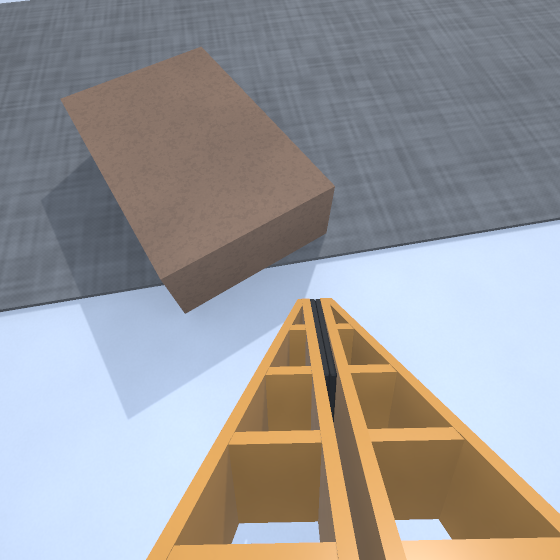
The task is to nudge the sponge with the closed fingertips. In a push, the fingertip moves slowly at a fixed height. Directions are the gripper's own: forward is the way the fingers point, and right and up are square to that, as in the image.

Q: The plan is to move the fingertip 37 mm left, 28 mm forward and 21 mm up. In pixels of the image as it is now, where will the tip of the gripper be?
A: [205, 232]

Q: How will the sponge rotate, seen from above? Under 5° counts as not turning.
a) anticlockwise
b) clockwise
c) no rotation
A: b
